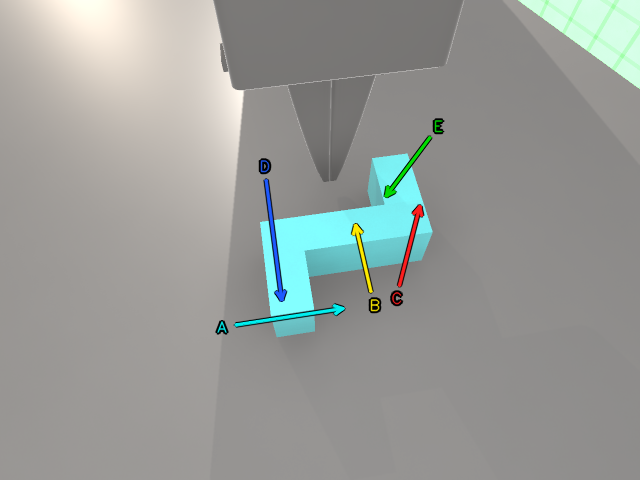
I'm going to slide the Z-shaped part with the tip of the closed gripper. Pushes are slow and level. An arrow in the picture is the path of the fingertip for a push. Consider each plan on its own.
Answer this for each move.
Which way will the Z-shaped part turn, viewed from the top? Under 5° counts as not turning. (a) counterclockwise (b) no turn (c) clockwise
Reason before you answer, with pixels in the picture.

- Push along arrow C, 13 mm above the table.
Center of mass: (344, 242)
Path: (399, 285) to (419, 206)
Looking along the push, its line passes 32 mm right of the center of mass.
Pushing on the right turns it counterclockwise.
Answer: a

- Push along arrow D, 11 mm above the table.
Center of mass: (344, 242)
Path: (266, 180) to (281, 299)
Looking along the push, its line passes 36 mm right of the center of mass.
Pushing on the right turns it counterclockwise.
Answer: a
